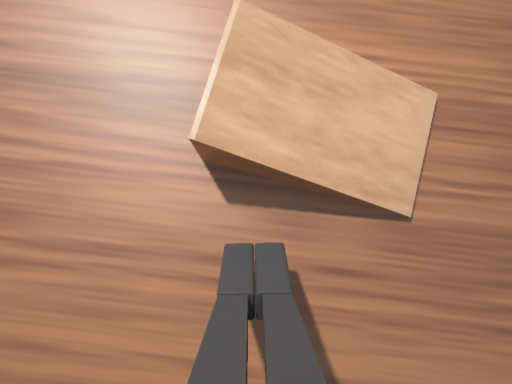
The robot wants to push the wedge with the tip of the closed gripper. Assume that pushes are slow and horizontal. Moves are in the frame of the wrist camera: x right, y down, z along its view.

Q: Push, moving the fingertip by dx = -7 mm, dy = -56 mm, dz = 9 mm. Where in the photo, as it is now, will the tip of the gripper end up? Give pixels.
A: [235, 102]

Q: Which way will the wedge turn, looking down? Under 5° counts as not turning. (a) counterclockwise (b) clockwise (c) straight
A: b
